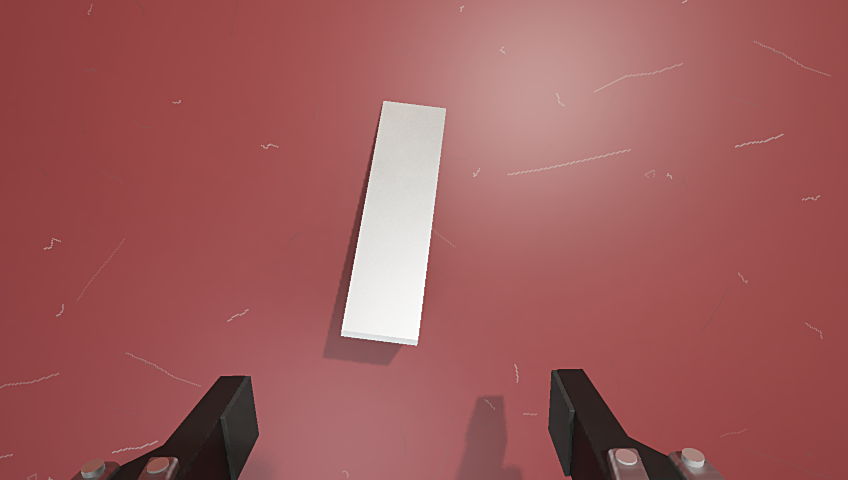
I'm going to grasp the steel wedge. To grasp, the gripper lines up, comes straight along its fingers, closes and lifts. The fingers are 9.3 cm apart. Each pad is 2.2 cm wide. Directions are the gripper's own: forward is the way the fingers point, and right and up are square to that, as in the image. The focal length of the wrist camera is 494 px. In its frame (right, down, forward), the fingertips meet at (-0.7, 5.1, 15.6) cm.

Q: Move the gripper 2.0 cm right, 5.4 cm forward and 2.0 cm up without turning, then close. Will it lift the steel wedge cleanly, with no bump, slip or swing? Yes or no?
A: Yes
